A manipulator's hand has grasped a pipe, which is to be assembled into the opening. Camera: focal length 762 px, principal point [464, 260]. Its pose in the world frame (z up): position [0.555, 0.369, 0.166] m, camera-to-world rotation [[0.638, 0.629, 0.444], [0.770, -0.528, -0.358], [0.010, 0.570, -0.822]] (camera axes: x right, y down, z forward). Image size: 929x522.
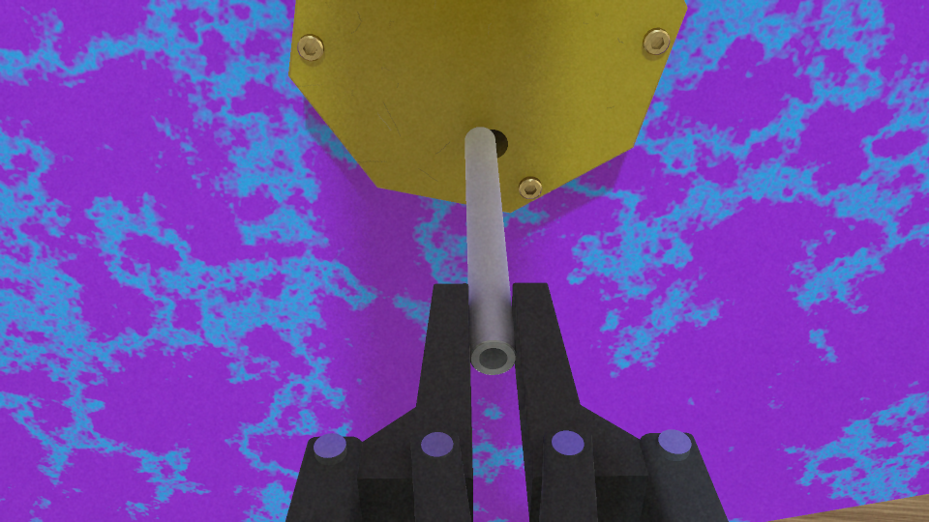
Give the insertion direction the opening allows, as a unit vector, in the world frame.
[0.00, 0.00, -1.00]
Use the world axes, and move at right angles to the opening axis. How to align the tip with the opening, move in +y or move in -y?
+y
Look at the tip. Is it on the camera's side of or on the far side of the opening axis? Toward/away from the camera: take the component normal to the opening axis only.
camera's side
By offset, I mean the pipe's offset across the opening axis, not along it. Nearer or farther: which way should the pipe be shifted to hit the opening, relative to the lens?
Farther
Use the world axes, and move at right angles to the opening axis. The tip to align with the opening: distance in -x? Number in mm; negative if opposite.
-2.9
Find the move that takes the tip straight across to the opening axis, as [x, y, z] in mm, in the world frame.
[2.9, 1.7, 0.0]
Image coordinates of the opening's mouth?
[491, 144]
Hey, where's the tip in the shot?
[480, 140]
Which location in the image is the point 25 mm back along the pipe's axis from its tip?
[482, 185]
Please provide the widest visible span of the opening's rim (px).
33
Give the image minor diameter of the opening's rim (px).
29
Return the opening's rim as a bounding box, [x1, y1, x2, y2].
[475, 129, 508, 159]
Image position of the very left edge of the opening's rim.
[475, 145]
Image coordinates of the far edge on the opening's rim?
[492, 159]
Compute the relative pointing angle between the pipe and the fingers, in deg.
0
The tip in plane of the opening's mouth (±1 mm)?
yes
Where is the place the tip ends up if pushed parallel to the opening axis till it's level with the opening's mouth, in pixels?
[480, 140]
